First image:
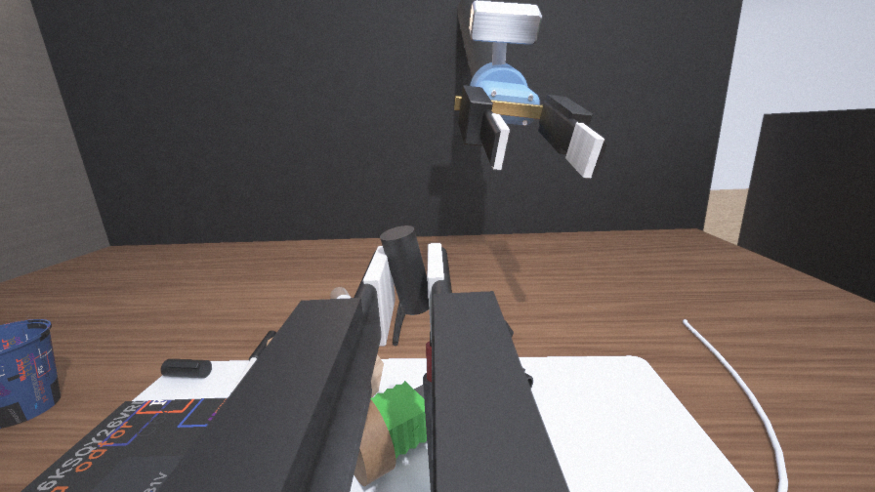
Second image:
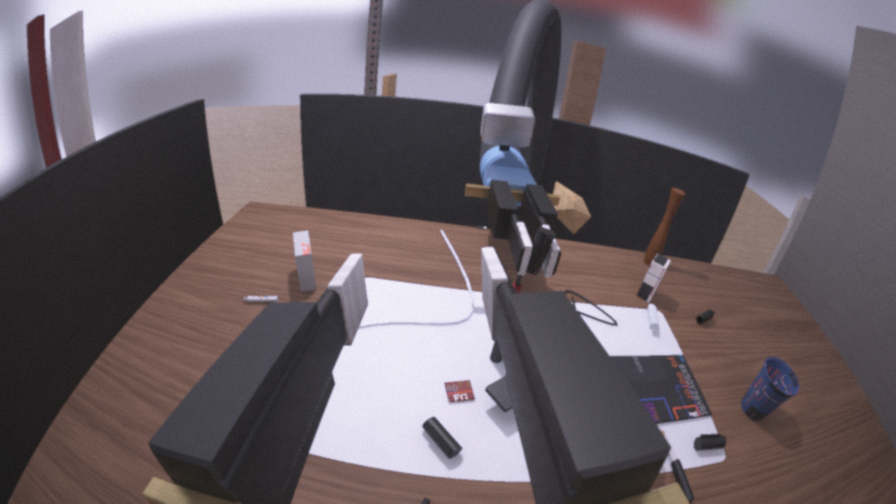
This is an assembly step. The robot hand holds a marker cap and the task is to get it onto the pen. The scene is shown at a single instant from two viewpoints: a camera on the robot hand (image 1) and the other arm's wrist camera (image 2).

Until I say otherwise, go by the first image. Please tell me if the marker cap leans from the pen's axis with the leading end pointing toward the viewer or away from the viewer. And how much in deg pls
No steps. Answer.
6° away

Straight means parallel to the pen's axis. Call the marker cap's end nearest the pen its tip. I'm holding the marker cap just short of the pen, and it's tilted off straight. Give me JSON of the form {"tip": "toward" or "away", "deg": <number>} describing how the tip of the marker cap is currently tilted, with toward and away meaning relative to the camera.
{"tip": "away", "deg": 6}

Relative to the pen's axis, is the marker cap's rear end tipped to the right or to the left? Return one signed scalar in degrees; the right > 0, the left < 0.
-10

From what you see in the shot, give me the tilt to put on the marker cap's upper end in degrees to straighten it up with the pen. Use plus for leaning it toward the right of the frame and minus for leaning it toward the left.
10°

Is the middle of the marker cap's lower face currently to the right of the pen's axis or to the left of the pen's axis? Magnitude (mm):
6.2 mm left

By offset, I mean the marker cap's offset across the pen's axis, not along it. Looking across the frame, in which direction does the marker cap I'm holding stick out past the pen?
To the left.

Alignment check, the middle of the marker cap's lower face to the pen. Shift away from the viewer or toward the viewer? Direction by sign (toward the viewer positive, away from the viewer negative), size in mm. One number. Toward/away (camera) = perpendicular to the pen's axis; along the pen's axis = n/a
+3.3
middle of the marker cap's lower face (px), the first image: (417, 305)
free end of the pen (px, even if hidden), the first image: (433, 322)
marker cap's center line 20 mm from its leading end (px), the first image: (406, 265)
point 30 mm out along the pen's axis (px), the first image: (429, 256)
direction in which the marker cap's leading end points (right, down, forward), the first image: [0.22, 0.90, 0.39]
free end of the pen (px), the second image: (520, 274)
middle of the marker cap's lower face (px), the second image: (530, 270)
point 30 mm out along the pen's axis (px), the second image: (528, 242)
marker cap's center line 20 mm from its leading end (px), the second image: (540, 248)
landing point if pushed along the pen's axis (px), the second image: (528, 277)
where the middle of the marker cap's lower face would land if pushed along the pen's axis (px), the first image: (418, 319)

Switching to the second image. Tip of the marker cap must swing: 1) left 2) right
2

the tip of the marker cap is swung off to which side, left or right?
left
